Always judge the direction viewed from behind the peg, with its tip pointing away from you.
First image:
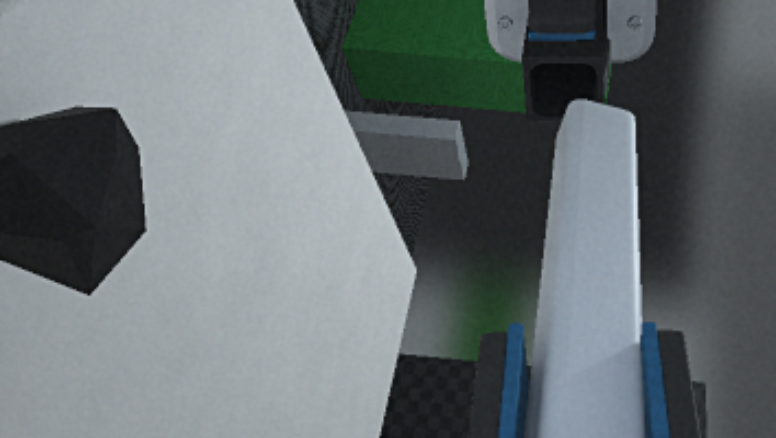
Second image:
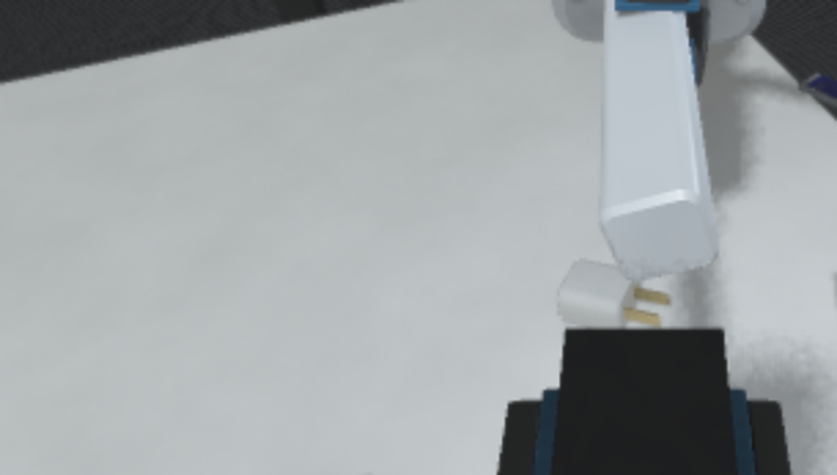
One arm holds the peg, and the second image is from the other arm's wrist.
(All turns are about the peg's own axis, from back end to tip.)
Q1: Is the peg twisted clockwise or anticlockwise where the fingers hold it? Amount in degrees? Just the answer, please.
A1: 17.1 degrees clockwise
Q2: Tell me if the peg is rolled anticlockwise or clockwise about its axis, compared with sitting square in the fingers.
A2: Clockwise
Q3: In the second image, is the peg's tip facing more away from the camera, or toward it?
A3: Toward
